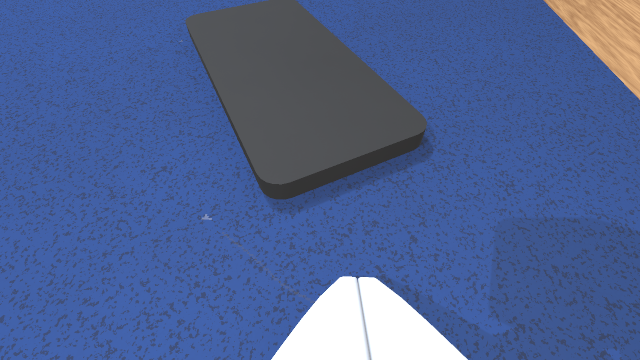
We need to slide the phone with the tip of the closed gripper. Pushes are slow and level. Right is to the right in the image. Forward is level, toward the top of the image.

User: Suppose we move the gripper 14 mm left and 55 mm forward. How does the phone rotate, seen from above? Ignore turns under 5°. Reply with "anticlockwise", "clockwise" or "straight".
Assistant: straight
